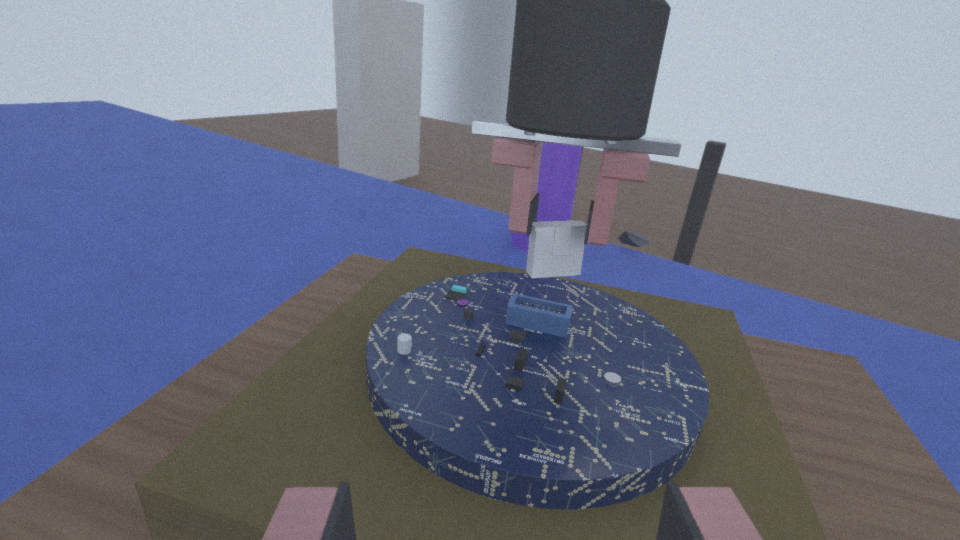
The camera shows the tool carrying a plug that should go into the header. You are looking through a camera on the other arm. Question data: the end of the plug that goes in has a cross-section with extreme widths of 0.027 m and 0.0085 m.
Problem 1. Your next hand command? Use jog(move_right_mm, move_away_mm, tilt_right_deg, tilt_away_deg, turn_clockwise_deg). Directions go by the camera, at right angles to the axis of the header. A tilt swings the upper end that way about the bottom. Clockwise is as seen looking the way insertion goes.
jog(-3.7, -2.2, 3, -2, 30)

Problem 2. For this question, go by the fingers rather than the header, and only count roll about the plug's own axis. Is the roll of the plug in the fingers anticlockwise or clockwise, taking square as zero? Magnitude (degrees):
anticlockwise, 29.0°

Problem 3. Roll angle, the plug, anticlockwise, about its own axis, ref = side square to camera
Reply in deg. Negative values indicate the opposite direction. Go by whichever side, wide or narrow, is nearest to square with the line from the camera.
25.1
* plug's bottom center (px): (553, 273)
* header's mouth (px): (540, 305)
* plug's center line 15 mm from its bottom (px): (556, 246)
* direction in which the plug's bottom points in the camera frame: [-0.05, 0.92, 0.39]
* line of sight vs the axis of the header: 61.5°
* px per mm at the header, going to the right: 1.9
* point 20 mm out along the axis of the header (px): (546, 271)
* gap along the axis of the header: 18.4 mm
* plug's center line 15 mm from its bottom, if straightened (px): (557, 247)
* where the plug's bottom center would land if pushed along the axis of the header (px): (547, 304)
